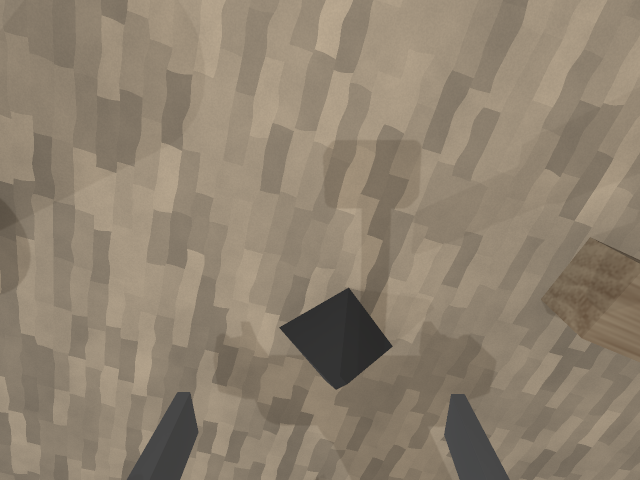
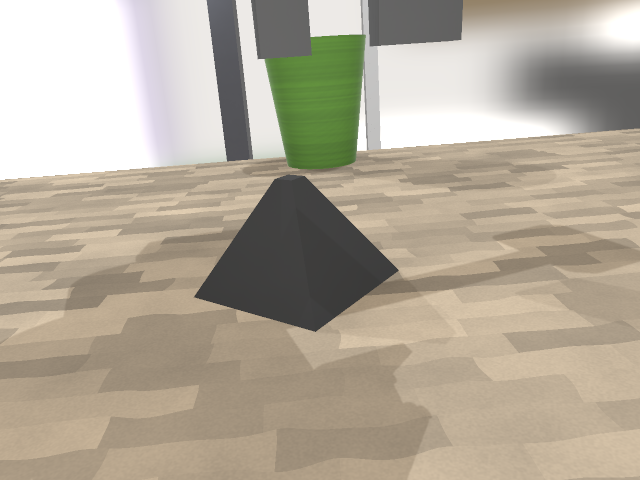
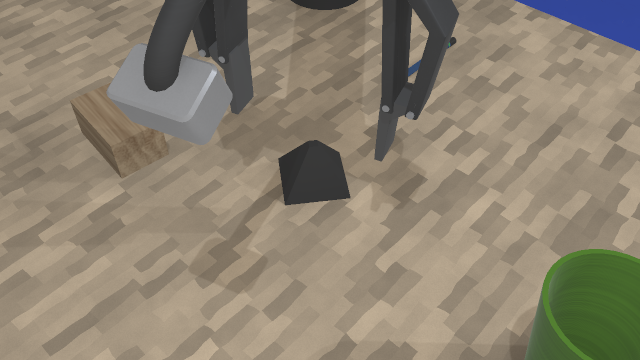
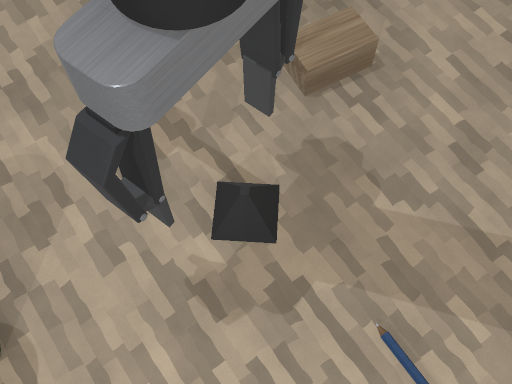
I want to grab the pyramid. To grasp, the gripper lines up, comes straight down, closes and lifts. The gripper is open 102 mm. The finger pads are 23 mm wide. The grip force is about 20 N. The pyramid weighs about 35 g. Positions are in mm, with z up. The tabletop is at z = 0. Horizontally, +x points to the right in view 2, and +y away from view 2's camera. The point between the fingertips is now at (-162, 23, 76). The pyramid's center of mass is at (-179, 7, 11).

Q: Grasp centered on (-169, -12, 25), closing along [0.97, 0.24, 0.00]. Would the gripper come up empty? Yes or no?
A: Yes
